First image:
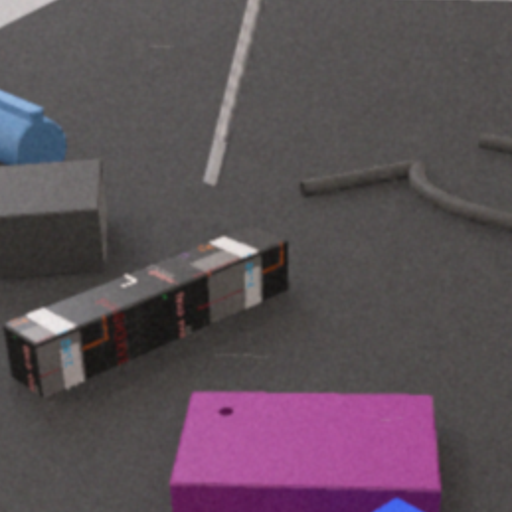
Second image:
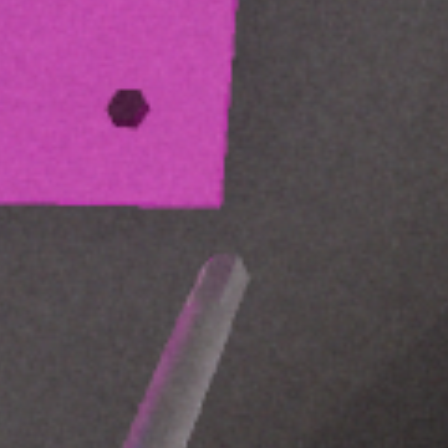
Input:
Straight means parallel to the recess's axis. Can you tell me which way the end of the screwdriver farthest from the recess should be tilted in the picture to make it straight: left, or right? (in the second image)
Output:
Right

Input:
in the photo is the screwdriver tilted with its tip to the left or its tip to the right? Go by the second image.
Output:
right

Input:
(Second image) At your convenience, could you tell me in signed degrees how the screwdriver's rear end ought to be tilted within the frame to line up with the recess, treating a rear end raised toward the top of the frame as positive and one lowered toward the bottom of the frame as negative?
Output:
+7°
